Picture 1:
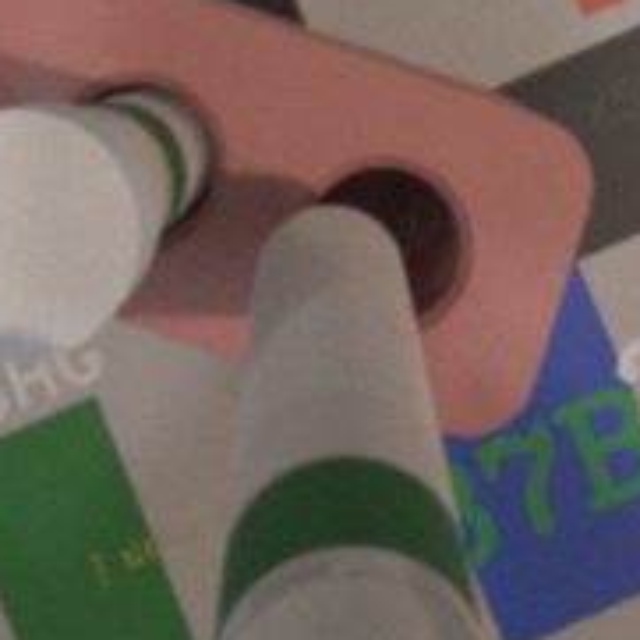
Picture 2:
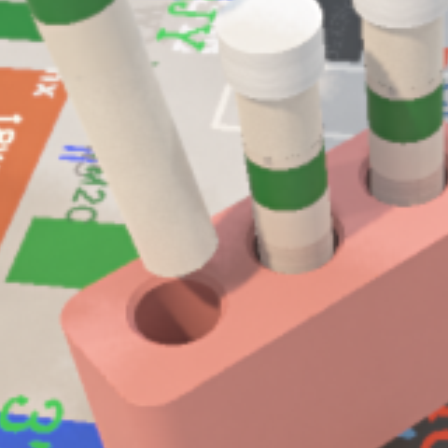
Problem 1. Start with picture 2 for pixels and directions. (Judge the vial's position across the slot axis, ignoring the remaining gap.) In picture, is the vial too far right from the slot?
Yes
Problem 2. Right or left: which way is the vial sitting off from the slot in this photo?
right
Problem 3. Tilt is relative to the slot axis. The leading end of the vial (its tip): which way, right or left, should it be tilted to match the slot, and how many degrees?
Left, 8°
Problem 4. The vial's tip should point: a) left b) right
a
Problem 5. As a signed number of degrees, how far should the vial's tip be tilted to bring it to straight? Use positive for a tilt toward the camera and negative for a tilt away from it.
-5°
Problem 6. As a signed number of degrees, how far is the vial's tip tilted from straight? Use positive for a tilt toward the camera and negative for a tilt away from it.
+5°
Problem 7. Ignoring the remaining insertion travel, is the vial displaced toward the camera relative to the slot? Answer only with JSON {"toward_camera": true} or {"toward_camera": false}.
{"toward_camera": false}
